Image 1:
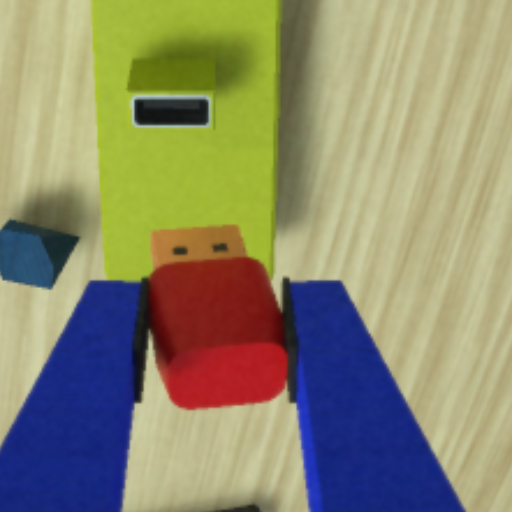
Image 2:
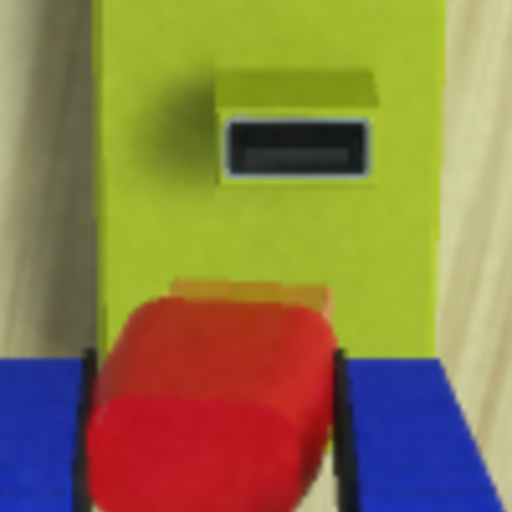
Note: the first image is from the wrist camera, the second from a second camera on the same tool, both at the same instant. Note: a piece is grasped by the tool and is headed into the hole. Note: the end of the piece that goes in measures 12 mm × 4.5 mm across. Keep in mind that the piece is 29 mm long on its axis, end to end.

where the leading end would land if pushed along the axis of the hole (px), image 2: (246, 149)
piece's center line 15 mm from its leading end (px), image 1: (210, 304)
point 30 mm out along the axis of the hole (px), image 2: (310, 258)
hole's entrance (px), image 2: (297, 148)
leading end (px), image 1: (194, 240)

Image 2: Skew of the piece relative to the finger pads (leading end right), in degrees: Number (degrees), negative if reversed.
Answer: 8
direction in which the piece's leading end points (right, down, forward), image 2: [0.15, -0.39, 0.91]
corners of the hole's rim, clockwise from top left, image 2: (228, 121), (366, 122), (365, 175), (228, 174)
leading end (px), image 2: (252, 308)
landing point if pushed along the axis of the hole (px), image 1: (198, 111)
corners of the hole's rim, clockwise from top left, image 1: (134, 97), (208, 98), (208, 124), (135, 124)
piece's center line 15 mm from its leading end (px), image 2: (224, 382)

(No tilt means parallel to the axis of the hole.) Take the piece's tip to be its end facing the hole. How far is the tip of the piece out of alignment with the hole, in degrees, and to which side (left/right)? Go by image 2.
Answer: 8 degrees, right

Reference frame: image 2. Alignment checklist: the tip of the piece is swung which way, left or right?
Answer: right
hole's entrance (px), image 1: (171, 111)
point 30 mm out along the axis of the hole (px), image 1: (163, 200)
